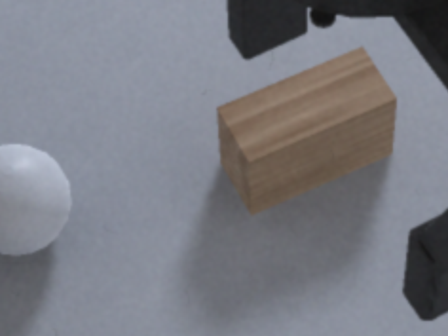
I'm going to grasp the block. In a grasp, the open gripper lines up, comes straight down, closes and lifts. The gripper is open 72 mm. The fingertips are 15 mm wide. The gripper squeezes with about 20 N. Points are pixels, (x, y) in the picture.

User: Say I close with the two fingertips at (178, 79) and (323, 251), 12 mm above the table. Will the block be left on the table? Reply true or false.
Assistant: false
